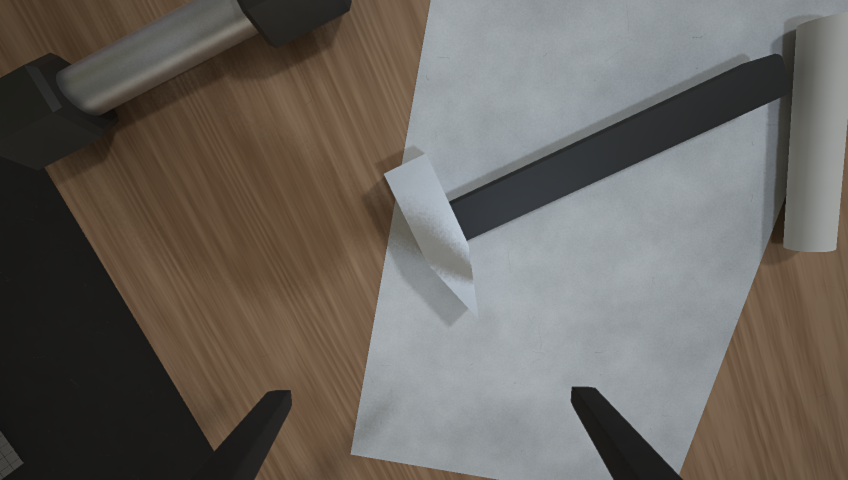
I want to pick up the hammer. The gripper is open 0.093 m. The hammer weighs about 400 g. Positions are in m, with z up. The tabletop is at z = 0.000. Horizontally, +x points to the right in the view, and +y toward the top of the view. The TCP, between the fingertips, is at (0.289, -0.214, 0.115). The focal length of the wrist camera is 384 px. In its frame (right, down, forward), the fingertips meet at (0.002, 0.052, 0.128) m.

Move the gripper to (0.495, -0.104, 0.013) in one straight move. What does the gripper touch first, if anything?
The hammer

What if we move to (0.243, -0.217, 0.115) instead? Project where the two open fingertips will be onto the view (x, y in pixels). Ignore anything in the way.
(155, 404) and (432, 401)

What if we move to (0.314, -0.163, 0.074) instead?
(377, 227) and (605, 223)

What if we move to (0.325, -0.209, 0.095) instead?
(404, 355) and (649, 352)

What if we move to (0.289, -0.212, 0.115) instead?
(291, 391) and (571, 388)

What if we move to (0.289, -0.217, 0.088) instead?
(315, 362) and (545, 360)

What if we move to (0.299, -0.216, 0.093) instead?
(336, 367) and (575, 364)

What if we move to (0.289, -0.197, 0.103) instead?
(299, 335) and (562, 331)

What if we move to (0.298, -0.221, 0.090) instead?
(338, 376) and (571, 373)
